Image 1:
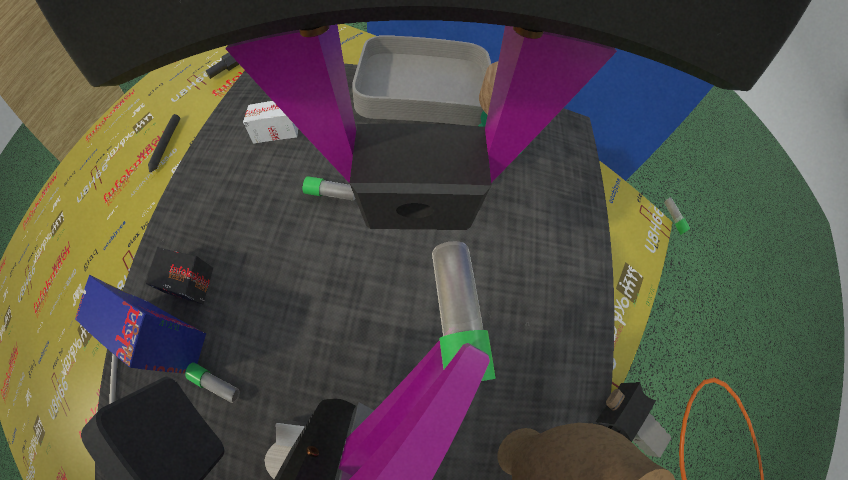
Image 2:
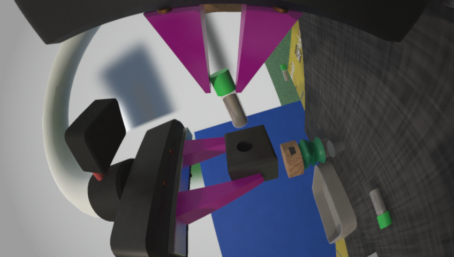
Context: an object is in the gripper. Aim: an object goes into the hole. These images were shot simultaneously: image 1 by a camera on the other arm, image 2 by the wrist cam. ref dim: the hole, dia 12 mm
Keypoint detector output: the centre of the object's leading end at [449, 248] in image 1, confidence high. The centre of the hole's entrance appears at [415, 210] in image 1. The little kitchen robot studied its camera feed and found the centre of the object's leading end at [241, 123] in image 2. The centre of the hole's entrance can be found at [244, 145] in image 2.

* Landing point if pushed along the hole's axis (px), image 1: [449, 213]

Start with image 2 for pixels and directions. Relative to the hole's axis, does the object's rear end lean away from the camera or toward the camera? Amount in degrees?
Away, 6.4°

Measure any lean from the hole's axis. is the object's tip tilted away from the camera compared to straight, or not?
no
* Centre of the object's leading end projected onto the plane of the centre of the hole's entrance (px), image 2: [244, 135]
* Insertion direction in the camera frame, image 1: [0.00, -0.95, 0.31]
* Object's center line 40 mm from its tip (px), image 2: [218, 74]

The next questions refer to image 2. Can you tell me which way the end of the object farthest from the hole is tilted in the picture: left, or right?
Left

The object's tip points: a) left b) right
b
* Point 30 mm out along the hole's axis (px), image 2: [236, 111]
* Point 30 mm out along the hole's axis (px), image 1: [414, 306]

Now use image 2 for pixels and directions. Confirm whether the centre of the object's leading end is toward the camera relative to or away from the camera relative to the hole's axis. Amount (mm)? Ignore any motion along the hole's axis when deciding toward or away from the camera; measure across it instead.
Away, 11 mm

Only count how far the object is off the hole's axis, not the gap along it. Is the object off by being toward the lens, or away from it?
Away from the lens, 11 mm.

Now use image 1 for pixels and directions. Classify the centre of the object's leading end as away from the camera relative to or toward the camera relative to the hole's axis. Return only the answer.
Away

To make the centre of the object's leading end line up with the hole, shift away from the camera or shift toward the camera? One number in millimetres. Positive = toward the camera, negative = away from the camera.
+2
